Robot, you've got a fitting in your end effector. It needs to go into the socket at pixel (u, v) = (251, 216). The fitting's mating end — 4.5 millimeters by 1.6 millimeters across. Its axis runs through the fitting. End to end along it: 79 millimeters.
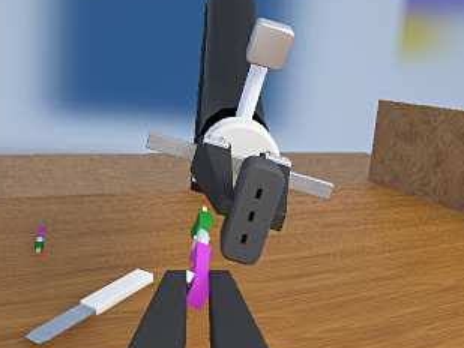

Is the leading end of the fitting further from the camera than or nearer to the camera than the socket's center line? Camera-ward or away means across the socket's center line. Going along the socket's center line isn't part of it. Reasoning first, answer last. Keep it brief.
Tip at (202, 210), socket at (251, 216)
Gap along the axis ≈ 9.7 mm
Pushed straight in, it lands at (203, 204)
Its miss has a component of 16.8 px nearer to the camera
Scale that way ≈ 1.97 px/mm
Offset = 16.8 / 1.97 = 8.5 mm
So: nearer
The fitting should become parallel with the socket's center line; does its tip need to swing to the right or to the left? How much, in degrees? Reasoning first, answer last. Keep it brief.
Tip at (202, 210)
50 mm back along its center line: (199, 256)
If it were straight, that would be at (199, 256)
The difference has a component of 0.0 px to the left
At about 2.76 px/mm, that's 0.0 / 2.76 = 0.0 mm
Its tail end leans asin(0.0 / 50) = 0° that way
So: 0°
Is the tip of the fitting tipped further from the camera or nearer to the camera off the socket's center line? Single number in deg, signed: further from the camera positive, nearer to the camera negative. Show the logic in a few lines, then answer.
Tip at (202, 210)
50 mm back along its center line: (199, 256)
If it were straight, that would be at (199, 256)
The difference has a component of 0.1 px further from the camera
At about 2.59 px/mm, that's 0.1 / 2.59 = 0.0 mm
Its tail end leans asin(0.0 / 50) = 0° that way
So: 0
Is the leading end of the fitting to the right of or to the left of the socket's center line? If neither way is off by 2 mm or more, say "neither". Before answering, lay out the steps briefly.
Tip at (202, 210), socket at (251, 216)
Gap along the axis ≈ 9.7 mm
Pushed straight in, it lands at (203, 204)
Its miss has a component of 46.7 px to the left
Scale that way ≈ 2.07 px/mm
Offset = 46.7 / 2.07 = 22.6 mm
So: left
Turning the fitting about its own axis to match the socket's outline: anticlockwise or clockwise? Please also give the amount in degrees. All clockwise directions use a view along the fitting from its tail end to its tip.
Unclear from this view: probably between 13° clockwise and 27° anticlockwise. I'd look again from closer, or from another side.
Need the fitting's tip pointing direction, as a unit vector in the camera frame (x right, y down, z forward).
[0.03, -0.19, 0.98]
